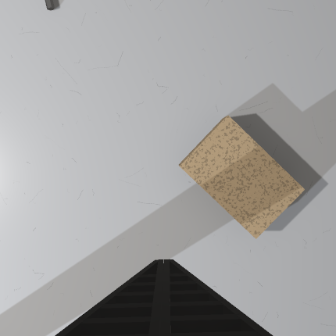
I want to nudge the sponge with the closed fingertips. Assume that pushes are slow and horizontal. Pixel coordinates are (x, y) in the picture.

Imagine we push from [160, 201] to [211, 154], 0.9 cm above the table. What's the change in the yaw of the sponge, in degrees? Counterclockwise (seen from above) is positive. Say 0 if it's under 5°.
-29
